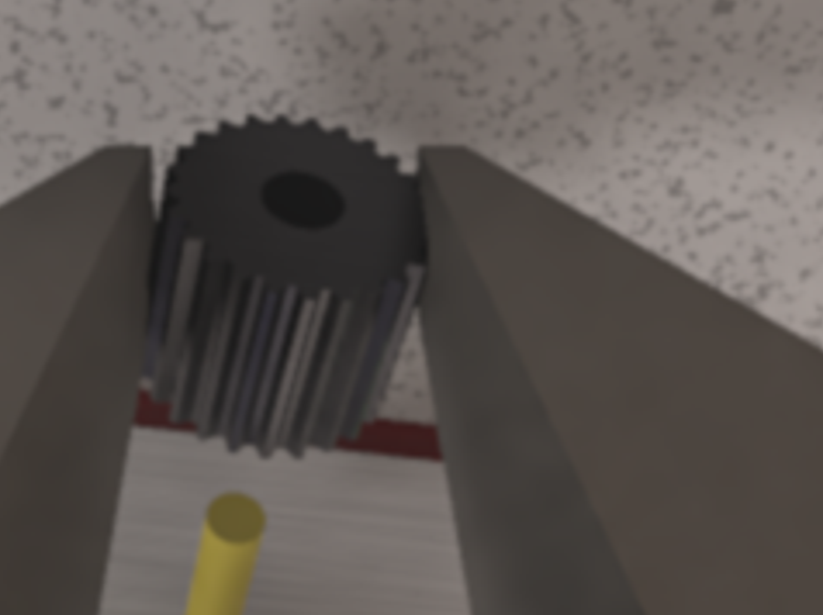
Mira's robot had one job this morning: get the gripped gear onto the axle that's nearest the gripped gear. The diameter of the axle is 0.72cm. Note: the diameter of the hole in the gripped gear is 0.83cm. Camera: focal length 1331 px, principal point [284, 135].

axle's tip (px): [236, 517]
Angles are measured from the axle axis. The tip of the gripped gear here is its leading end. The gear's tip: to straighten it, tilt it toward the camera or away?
Away, by 2°.
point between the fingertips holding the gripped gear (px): [284, 216]
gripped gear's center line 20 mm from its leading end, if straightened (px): [293, 218]
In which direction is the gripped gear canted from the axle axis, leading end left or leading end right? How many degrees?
left, 1°
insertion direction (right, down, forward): [-0.16, 0.76, 0.63]
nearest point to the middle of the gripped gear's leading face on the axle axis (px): [272, 357]
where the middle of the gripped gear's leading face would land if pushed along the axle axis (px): [226, 516]
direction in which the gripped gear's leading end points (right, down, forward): [-0.19, 0.78, 0.60]
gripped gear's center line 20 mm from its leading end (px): [299, 215]
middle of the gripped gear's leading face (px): [262, 356]
